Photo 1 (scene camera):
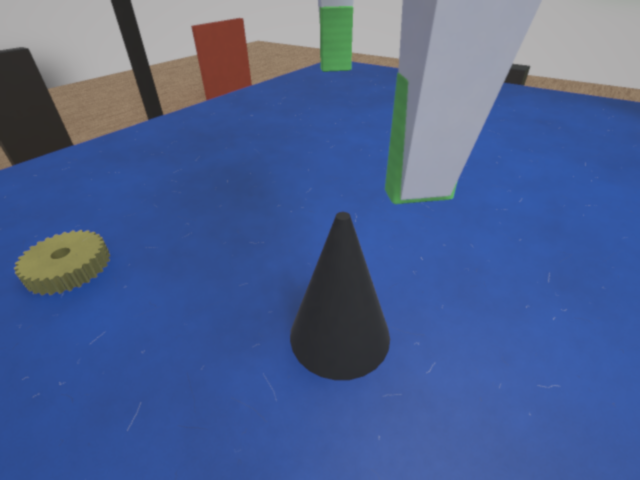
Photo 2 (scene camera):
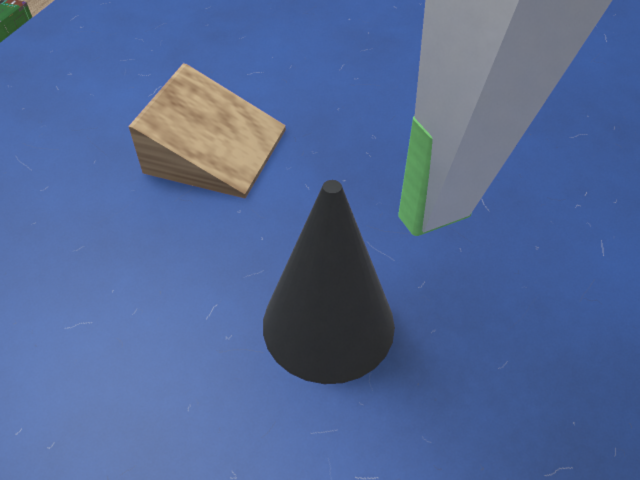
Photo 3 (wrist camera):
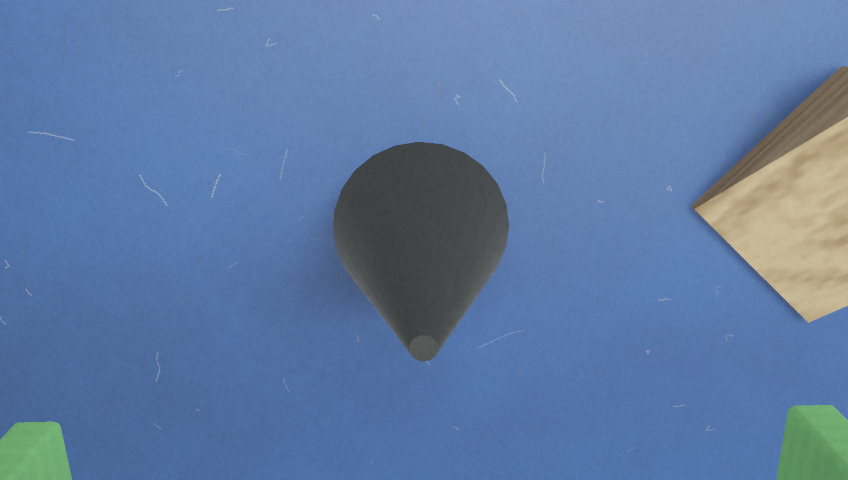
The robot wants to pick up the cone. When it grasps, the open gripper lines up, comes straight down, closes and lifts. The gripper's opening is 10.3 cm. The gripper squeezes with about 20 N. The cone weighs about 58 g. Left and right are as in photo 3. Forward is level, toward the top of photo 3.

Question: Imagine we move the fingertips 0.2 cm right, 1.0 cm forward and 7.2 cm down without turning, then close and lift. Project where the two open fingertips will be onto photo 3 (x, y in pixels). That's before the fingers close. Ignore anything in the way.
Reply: (210, 231) and (648, 222)

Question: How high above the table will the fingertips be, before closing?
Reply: 4.7 cm

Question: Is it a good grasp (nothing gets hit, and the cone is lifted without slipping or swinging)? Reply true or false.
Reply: false
